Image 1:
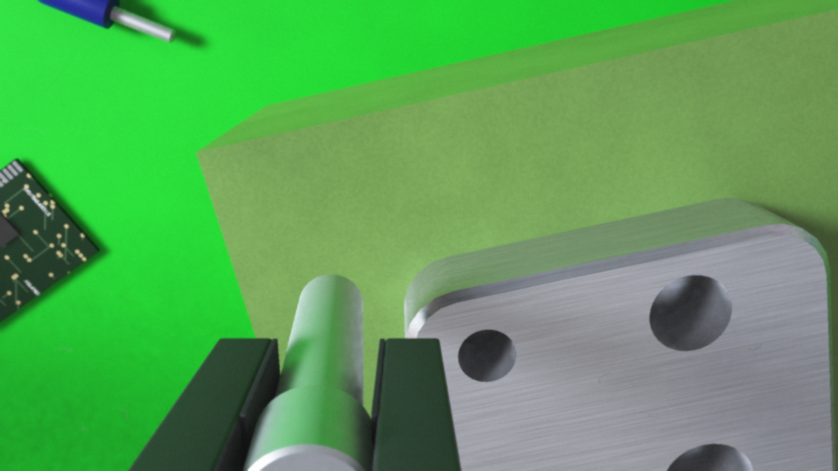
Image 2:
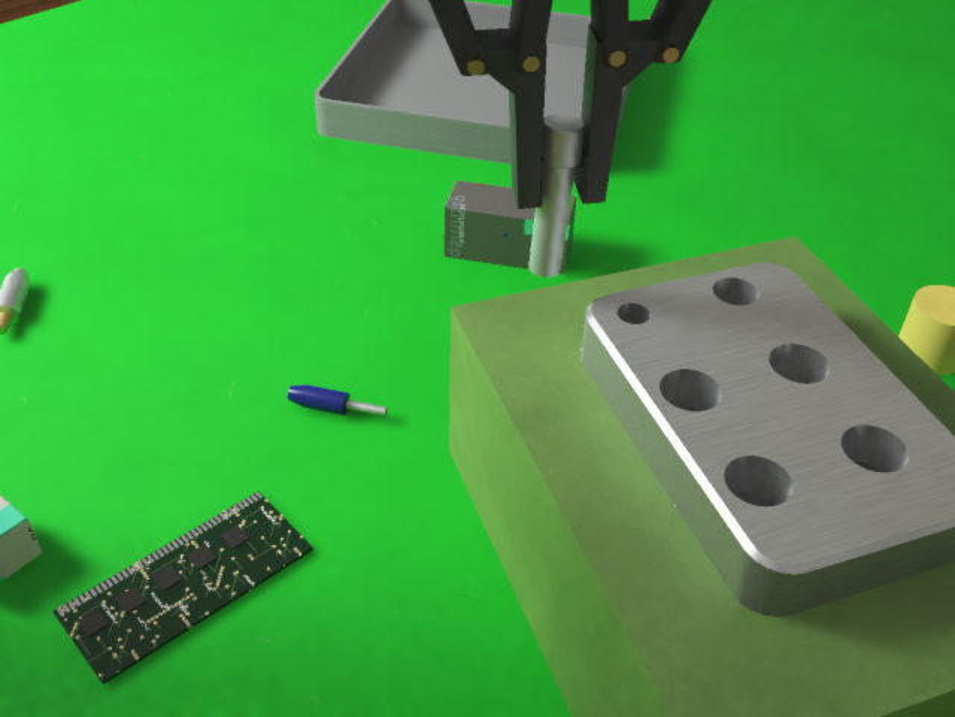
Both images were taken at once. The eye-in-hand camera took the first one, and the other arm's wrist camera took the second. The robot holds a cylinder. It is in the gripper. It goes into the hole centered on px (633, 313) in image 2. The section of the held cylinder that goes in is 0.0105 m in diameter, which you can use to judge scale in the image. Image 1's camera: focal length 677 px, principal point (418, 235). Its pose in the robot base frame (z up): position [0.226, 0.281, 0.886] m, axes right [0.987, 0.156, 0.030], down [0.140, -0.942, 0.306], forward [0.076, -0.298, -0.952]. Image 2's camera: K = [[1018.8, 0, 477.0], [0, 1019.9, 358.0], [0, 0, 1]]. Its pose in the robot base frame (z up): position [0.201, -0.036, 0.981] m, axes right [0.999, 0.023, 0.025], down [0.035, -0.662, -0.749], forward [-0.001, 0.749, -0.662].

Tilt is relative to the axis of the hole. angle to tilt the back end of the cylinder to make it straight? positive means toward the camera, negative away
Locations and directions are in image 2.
+3°
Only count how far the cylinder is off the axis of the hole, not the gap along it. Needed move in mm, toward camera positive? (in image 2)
6.4 mm
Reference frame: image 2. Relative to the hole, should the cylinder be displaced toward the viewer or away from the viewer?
Toward the viewer
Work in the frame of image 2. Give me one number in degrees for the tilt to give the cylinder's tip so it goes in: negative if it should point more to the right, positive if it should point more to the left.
-2°
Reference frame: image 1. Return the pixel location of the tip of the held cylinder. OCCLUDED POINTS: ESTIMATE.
(331, 304)
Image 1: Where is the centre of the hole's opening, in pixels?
(487, 356)
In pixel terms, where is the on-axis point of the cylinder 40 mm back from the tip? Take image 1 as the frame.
(315, 438)
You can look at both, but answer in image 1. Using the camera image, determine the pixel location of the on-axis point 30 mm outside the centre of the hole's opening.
(513, 455)
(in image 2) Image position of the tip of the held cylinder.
(544, 268)
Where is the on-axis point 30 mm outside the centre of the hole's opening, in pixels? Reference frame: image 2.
(646, 237)
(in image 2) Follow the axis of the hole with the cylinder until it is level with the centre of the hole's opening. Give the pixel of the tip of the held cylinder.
(542, 290)
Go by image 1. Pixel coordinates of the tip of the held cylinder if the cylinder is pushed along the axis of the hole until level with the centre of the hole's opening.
(336, 283)
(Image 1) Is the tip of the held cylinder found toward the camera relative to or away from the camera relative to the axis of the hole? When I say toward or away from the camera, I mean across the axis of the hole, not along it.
Toward
